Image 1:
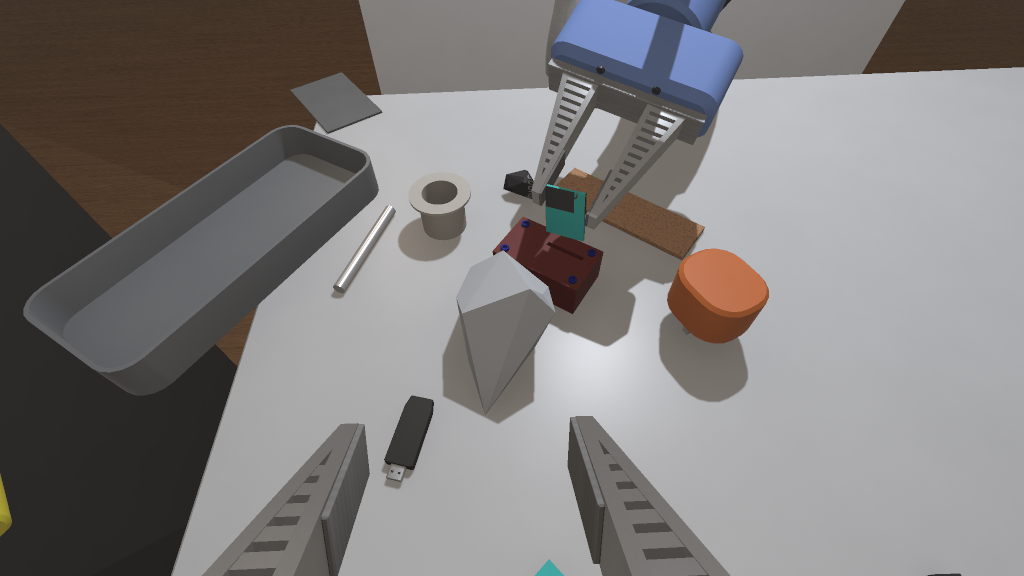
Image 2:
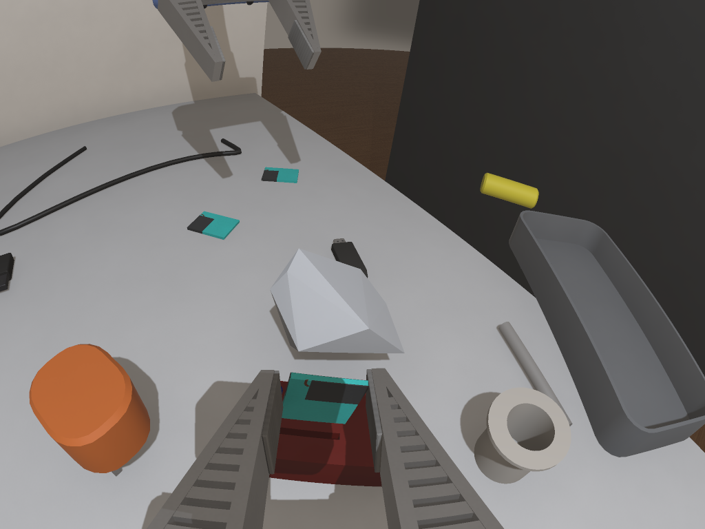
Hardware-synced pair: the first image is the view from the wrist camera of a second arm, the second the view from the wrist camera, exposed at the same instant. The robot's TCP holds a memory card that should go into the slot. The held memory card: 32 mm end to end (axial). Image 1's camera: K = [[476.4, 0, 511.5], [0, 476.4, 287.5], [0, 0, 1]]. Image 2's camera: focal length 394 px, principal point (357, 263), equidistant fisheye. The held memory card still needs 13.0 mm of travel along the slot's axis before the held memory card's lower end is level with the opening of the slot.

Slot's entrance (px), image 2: (308, 433)

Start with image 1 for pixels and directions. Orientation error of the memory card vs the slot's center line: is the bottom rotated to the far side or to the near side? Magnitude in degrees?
Near side, 7.9 degrees
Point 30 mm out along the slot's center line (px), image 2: (311, 394)
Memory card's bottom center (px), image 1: (564, 235)
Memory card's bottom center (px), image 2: (312, 418)
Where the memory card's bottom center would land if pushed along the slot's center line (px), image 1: (563, 250)
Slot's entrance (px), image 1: (565, 251)
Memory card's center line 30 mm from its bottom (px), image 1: (565, 192)
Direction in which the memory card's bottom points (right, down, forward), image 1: [0.06, 0.72, 0.69]
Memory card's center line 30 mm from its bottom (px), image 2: (329, 382)

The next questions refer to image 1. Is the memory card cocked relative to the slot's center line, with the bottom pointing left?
No

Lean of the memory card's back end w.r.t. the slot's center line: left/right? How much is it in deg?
Left, 4.5 degrees

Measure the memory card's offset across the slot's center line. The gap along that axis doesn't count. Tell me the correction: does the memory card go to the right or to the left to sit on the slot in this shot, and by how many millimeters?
To the right, 1.1 millimeters

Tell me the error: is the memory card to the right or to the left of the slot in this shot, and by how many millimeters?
To the left, 1.1 millimeters
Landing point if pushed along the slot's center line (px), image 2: (311, 433)

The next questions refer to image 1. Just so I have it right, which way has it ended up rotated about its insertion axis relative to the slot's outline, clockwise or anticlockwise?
Anticlockwise

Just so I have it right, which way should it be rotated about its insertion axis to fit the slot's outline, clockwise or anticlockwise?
Clockwise
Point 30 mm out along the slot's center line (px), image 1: (569, 215)
